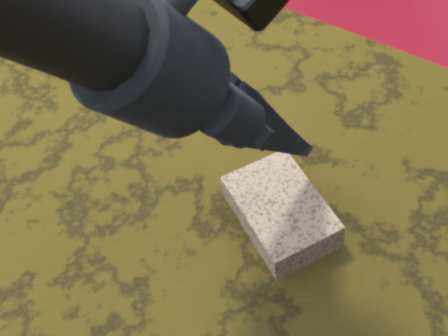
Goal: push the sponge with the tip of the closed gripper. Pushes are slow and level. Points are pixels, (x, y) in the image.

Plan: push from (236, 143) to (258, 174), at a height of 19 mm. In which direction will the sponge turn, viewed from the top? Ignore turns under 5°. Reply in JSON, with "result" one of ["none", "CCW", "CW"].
{"result": "none"}
